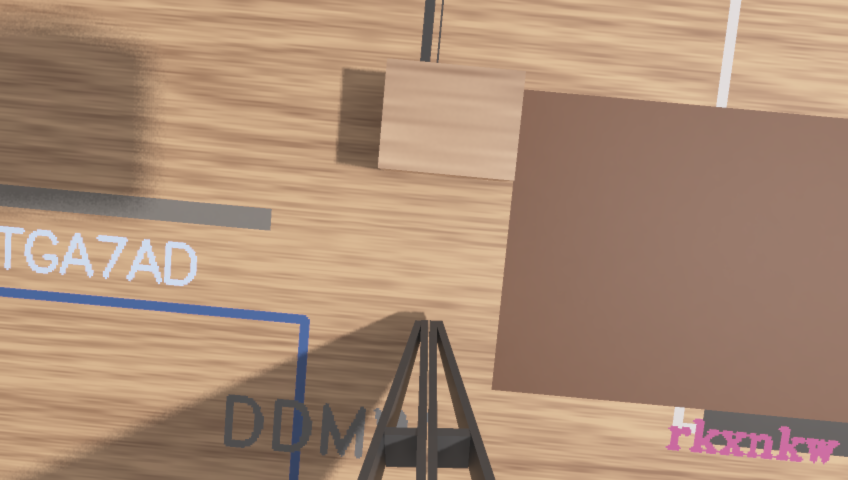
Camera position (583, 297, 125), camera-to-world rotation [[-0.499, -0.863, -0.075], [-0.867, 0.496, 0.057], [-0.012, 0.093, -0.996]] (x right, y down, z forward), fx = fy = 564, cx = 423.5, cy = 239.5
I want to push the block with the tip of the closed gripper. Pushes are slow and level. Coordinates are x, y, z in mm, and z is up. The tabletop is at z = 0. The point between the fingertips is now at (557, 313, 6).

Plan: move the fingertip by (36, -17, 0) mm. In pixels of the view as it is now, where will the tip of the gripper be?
(414, 141)

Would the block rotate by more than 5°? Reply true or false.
true

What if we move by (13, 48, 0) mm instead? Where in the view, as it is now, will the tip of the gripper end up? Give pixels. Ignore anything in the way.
(207, 382)

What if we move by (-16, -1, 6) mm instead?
(471, 395)
